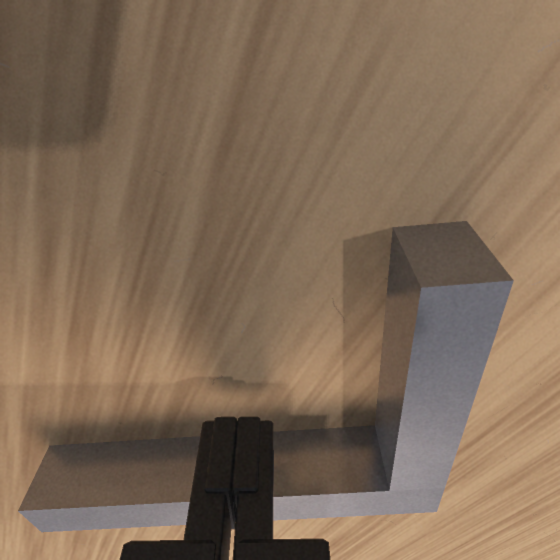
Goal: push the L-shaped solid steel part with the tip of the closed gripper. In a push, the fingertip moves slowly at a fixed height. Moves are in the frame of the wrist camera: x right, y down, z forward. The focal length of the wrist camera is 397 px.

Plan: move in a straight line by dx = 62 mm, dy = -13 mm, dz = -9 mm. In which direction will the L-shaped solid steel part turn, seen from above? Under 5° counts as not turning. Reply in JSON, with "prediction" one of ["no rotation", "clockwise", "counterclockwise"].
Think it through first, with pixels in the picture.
The push goes from (239, 438) to (490, 400).
In the picture, it goes mostly right.
The center of mass is at (292, 445). Projected to the push's height, it's at (292, 460).
The push's line passes above the center of mass.
Pushing right, above the center of mass, turns it clockwise.
Answer: {"prediction": "clockwise"}
